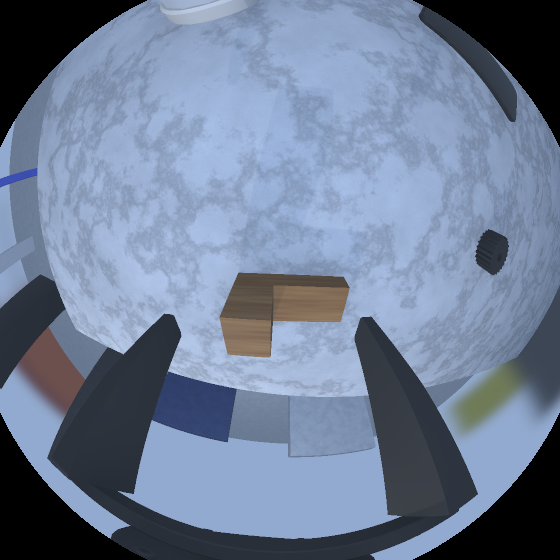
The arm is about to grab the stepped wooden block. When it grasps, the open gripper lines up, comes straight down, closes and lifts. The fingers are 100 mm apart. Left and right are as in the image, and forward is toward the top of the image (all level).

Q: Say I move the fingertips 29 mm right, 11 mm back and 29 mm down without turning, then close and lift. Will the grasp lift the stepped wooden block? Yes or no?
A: No

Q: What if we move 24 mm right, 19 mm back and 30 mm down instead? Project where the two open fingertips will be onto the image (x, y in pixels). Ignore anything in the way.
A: (232, 318) and (369, 317)

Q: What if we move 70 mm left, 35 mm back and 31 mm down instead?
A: (141, 324) and (243, 333)
